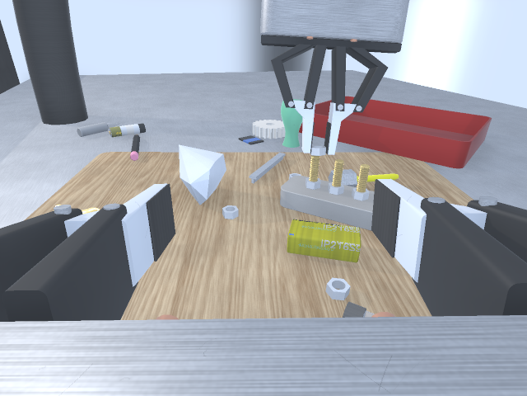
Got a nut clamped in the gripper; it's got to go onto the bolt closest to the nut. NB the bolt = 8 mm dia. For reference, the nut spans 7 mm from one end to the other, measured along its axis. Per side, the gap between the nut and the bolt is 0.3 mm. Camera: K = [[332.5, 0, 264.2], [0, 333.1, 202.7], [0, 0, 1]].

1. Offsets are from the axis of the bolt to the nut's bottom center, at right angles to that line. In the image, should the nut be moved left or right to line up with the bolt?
Left

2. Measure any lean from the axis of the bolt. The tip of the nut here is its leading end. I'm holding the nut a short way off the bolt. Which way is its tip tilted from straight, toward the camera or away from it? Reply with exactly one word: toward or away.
toward

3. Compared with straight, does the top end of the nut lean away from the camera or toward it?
away

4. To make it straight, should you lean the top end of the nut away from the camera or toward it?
toward
